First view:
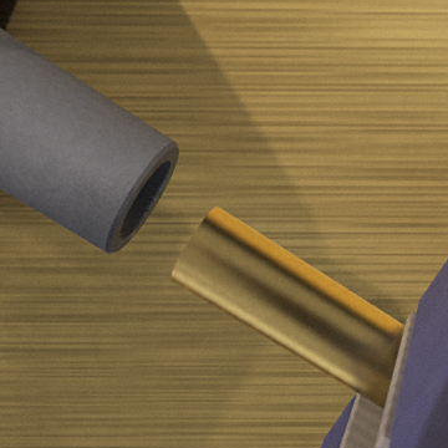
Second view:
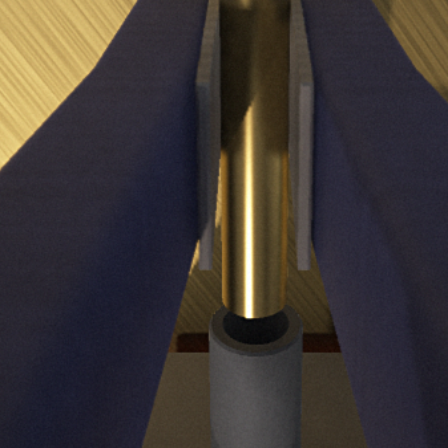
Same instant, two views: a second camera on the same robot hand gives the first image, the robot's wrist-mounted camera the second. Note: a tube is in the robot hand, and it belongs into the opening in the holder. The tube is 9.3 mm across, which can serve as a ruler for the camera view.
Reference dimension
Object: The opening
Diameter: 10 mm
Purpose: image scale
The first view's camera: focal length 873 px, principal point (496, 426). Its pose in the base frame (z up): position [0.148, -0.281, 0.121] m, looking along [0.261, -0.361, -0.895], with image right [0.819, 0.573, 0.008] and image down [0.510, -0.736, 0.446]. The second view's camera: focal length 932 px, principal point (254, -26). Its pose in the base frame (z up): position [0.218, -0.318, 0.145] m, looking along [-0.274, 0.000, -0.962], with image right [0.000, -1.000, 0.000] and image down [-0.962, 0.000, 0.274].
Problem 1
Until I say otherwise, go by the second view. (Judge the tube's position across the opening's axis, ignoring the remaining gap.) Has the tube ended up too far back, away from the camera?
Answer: No
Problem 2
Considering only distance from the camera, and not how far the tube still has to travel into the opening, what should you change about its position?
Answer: Move it farther from the camera
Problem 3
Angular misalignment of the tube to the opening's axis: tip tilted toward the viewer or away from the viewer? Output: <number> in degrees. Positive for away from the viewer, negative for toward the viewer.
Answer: 0
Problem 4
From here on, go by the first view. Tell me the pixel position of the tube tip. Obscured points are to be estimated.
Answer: (194, 243)
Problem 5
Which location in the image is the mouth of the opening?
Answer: (145, 200)
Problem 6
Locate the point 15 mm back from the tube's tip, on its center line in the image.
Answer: (317, 320)
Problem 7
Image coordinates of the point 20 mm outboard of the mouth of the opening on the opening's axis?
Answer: (307, 301)
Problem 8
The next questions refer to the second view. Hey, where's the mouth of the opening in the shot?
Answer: (255, 323)
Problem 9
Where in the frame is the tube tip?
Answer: (254, 297)
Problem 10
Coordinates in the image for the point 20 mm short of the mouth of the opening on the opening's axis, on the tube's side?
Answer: (255, 203)
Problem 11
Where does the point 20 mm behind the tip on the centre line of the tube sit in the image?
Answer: (254, 172)
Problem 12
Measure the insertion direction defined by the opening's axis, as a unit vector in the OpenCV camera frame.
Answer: [0.00, 0.96, 0.27]
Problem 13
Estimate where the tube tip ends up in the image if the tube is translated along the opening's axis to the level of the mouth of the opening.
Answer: (254, 338)
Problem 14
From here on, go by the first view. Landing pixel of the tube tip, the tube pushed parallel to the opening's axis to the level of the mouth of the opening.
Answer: (134, 206)
